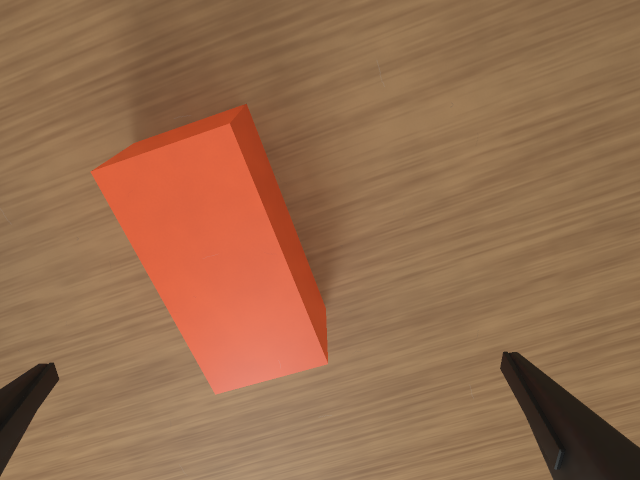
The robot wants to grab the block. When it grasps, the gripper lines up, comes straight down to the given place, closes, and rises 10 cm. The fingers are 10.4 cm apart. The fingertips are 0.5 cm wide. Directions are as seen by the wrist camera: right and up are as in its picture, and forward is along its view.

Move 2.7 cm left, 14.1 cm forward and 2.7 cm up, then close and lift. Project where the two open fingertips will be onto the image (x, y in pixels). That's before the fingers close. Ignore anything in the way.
[155, 247] and [348, 242]

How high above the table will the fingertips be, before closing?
2.2 cm

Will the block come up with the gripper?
Yes.

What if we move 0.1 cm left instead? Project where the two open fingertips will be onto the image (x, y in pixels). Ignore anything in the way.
[51, 370] and [495, 359]

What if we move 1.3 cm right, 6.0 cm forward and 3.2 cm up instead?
[187, 236] and [473, 230]

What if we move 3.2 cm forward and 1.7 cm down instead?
[117, 396] and [459, 387]

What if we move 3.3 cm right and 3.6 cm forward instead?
[227, 337] and [560, 329]

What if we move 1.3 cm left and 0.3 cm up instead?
[2, 357] and [446, 346]

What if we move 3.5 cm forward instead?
[121, 339] and [457, 331]

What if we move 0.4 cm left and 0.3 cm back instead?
[32, 374] and [489, 363]

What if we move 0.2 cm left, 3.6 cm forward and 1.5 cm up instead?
[117, 290] and [449, 282]
